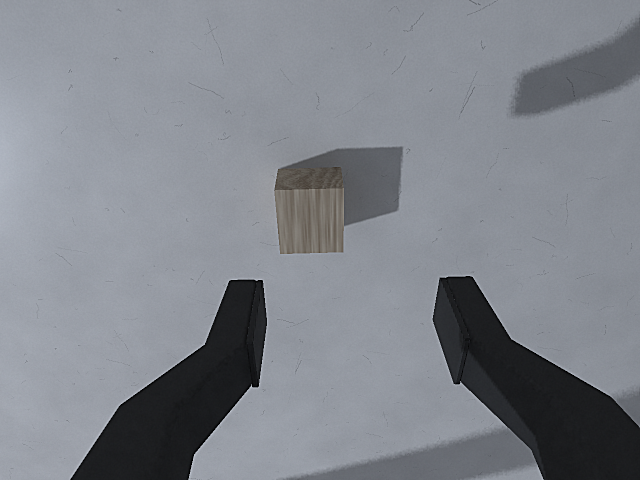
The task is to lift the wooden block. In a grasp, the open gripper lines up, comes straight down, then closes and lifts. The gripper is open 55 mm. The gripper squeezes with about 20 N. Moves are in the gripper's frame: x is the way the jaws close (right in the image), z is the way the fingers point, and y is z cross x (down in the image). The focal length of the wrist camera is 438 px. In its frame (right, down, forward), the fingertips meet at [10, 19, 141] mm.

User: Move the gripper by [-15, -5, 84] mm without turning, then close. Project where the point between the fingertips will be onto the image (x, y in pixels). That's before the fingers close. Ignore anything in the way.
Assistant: [306, 177]

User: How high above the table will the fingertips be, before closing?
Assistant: 9 mm

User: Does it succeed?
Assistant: Yes

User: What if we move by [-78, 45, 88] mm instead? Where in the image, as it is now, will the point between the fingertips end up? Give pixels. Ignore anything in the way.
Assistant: [194, 260]

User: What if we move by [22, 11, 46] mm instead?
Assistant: [394, 248]

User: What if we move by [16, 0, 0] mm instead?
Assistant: [398, 299]

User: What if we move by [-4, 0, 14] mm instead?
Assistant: [335, 273]
